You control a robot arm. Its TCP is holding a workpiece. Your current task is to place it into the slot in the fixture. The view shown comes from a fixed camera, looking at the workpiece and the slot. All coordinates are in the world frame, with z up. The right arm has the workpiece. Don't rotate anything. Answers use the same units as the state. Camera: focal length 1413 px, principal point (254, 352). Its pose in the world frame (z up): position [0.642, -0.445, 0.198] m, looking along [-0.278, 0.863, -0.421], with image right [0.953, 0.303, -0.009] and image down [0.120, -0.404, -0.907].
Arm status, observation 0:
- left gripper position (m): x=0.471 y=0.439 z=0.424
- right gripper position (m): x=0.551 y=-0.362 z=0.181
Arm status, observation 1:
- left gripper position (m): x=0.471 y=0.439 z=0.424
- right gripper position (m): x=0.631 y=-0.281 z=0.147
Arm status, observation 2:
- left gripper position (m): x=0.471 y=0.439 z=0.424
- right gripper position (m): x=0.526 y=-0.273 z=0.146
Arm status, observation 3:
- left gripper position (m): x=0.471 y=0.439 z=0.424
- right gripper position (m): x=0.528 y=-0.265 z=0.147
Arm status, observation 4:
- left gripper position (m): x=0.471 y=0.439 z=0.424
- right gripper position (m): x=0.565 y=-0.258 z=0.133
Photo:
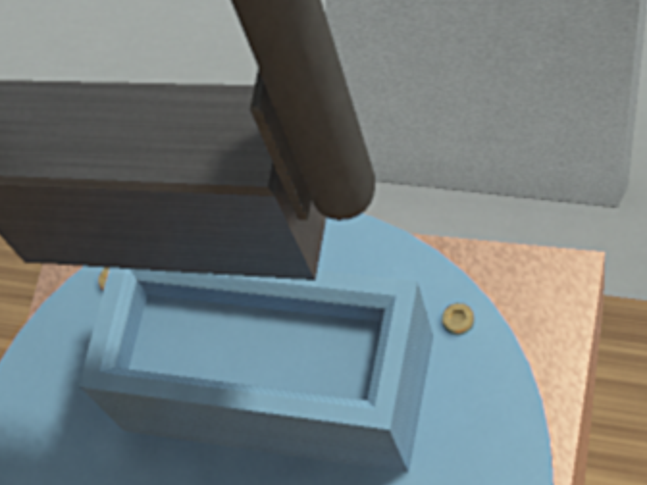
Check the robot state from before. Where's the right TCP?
x=0.565 y=-0.258 z=0.133
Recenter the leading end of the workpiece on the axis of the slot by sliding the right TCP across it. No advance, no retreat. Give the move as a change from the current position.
x=0.001 y=-0.001 z=-0.001
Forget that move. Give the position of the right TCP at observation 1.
x=0.631 y=-0.281 z=0.147
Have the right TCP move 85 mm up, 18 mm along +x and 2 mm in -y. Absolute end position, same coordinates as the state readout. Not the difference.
x=0.583 y=-0.260 z=0.218
